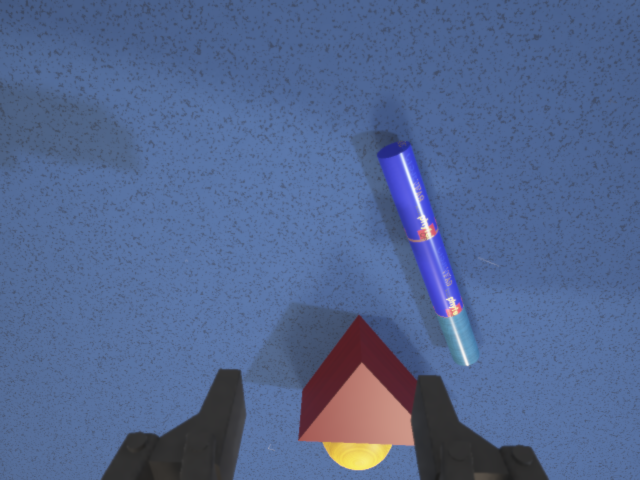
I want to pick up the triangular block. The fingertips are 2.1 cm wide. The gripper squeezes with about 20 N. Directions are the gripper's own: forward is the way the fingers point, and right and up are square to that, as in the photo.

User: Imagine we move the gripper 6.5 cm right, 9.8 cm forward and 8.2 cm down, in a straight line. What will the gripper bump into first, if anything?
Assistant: The triangular block
